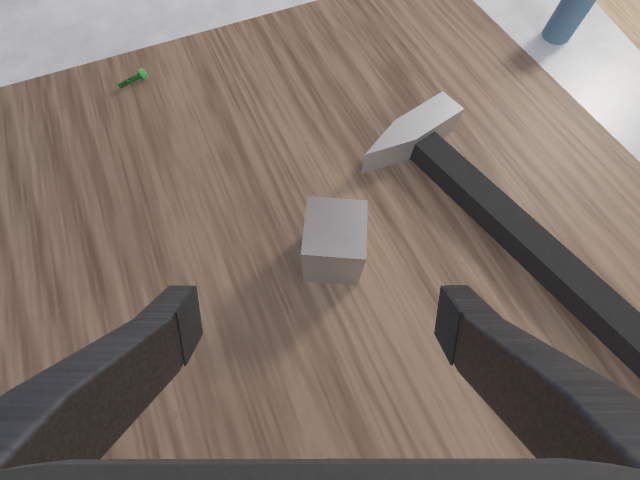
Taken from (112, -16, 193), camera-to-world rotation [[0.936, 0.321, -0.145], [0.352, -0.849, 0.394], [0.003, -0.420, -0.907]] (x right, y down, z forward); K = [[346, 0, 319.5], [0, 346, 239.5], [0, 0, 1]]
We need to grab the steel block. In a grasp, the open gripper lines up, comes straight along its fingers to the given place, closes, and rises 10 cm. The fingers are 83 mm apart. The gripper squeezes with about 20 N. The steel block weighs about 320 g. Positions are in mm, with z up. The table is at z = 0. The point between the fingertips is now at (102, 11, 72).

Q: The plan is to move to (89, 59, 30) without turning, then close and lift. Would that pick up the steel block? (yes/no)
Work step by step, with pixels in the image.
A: Open fingertips: (248, 235) and (407, 235)
Their height above the table: 30 mm
Way in: clear.
The fingers overlap it by 20 mm from their tips.
Width at the pads: 31 mm
Once gripped, the pads press on it head-on.
Weight: about 320 g
Center of mass: (333, 243)
The pads can hold that.
Answer: yes

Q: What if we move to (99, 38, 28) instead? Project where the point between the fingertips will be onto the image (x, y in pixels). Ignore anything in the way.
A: (333, 279)

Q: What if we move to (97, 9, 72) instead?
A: (304, 310)
